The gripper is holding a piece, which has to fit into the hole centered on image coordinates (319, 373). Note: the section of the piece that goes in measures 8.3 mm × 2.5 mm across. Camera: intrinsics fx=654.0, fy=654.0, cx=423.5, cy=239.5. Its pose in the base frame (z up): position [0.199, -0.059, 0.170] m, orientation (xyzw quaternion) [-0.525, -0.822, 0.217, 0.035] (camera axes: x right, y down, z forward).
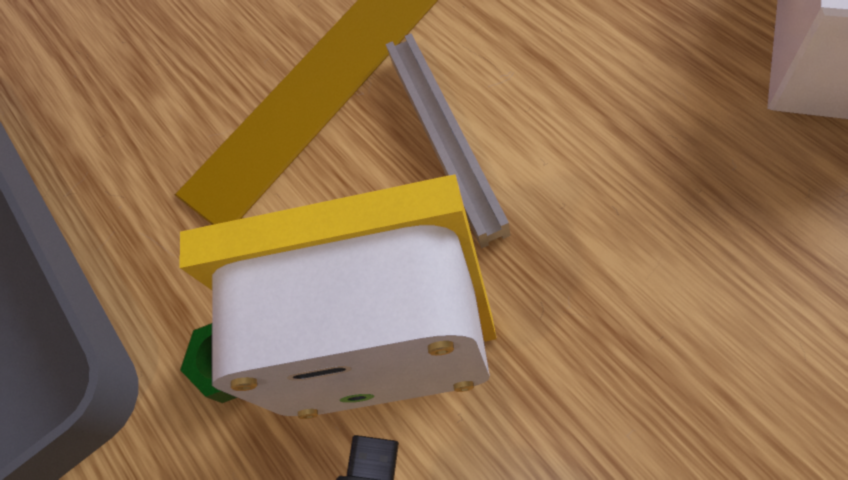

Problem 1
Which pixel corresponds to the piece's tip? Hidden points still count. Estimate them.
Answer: [375, 438]
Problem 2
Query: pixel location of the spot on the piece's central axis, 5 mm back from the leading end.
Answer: [371, 468]
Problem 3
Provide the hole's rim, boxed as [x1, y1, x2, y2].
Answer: [292, 367, 346, 378]
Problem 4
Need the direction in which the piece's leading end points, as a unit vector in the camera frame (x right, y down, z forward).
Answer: [0.12, -0.91, 0.40]
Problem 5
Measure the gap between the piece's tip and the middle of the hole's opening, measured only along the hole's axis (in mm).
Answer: 9.6
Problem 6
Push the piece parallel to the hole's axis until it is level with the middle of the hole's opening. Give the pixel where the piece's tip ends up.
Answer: [370, 384]
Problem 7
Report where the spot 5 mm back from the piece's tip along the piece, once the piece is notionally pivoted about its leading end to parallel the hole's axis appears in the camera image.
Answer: [379, 467]
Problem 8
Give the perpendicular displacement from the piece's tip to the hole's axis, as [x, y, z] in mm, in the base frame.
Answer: [2.9, -4.2, 13.8]
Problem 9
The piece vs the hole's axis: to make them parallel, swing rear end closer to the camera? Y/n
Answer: yes
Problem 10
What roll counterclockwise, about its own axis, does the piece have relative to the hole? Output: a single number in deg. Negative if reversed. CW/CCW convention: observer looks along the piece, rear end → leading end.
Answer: -16
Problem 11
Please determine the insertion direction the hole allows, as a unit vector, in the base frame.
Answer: [-0.82, -0.57, 0.00]
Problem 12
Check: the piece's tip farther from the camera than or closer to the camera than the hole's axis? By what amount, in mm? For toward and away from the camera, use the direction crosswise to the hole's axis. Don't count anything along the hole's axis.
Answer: 12.1 mm farther
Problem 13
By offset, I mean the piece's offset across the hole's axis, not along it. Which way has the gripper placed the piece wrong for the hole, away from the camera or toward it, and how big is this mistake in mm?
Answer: Away from the camera, 12.1 mm.
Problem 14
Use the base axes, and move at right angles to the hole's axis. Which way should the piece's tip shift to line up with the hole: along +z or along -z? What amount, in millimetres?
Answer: 13.8 mm +z
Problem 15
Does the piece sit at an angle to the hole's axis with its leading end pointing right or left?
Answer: right
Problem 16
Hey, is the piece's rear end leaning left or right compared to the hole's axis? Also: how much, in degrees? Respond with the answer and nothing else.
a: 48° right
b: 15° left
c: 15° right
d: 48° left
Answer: b
